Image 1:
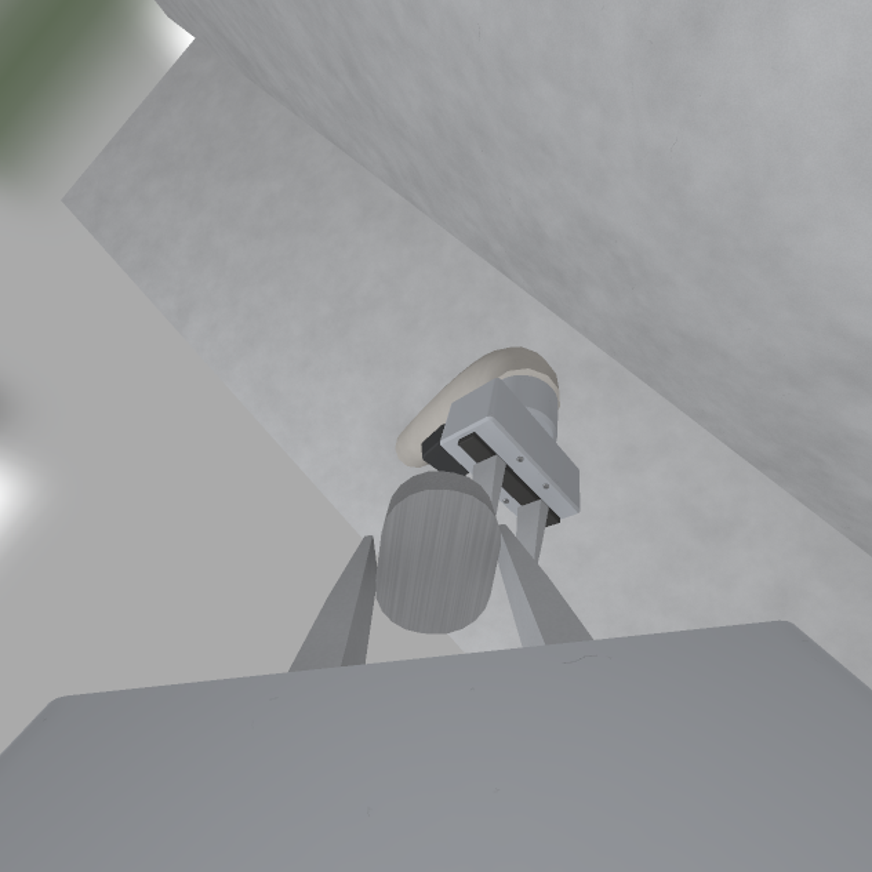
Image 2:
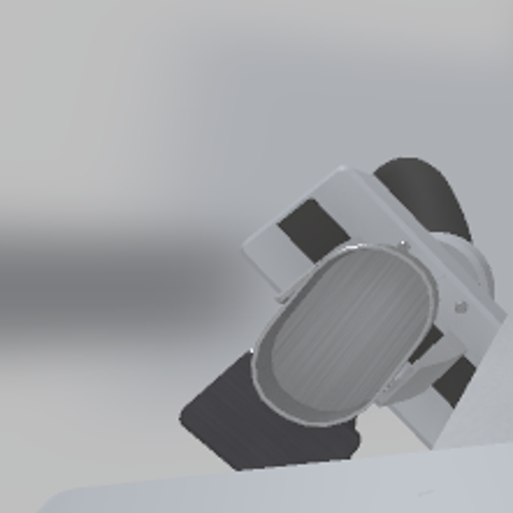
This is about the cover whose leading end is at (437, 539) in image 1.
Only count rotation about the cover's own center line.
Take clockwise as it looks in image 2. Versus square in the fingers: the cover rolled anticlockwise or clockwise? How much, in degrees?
Anticlockwise, 12°

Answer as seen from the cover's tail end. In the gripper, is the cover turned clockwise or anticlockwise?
Clockwise

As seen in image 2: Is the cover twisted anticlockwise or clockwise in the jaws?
Anticlockwise

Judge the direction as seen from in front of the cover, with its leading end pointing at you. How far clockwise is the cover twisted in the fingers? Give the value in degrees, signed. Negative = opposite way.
-12
